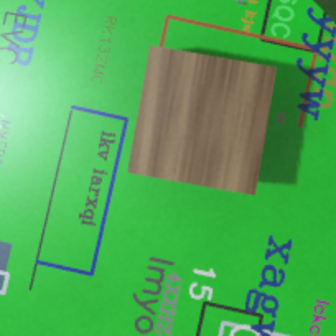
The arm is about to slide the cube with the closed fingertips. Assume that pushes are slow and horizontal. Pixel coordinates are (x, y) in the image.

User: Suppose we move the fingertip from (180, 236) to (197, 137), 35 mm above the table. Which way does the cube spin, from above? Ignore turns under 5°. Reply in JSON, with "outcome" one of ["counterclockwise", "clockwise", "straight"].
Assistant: {"outcome": "straight"}
